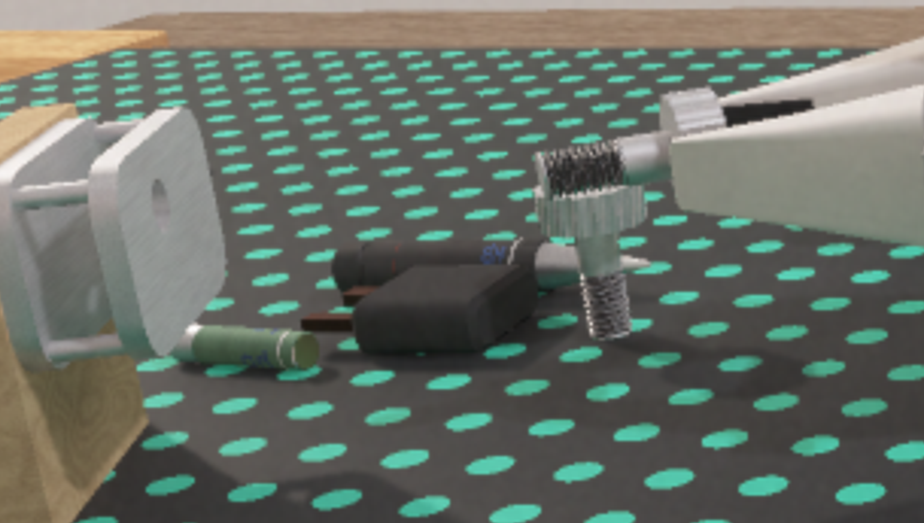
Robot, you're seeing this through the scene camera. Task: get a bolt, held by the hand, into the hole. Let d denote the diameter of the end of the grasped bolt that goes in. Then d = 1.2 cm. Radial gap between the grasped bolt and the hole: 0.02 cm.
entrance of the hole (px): [160, 206]
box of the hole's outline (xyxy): [151, 179, 170, 232]
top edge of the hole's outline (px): [156, 179]
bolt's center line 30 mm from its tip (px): [668, 155]
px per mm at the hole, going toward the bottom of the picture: 4.4
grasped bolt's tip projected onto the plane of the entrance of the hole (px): [160, 219]
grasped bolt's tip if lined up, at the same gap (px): [540, 163]
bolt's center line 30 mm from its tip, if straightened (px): [670, 162]
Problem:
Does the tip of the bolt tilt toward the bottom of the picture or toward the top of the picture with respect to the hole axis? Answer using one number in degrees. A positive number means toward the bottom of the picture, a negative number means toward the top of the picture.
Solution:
3.4
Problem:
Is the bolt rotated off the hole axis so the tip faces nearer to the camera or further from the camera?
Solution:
nearer
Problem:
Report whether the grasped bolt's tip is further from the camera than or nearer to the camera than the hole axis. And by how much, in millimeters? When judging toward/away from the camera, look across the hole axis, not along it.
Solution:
Unclear from this view: probably between 5 mm nearer and 5 mm further. I'd look again from closer, or from another side.
